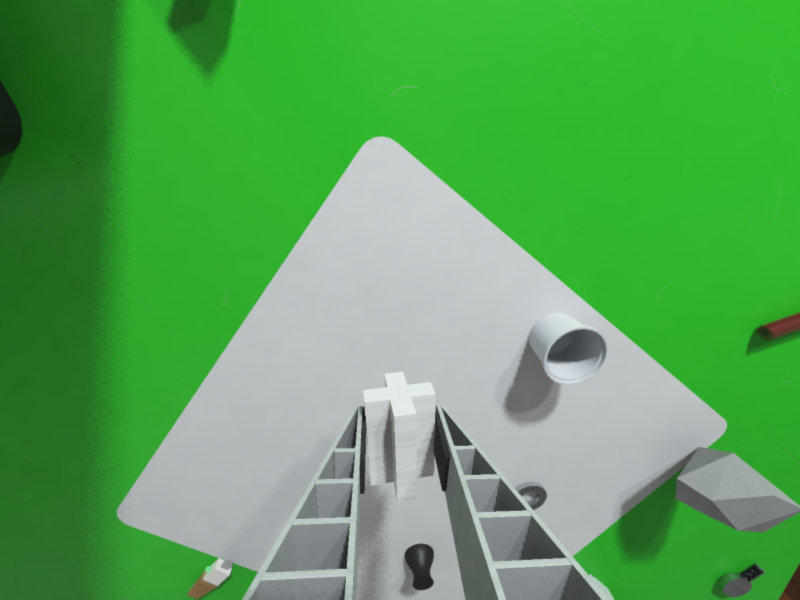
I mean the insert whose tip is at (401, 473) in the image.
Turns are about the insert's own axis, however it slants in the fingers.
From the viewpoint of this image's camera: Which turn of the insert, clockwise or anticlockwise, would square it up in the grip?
Clockwise
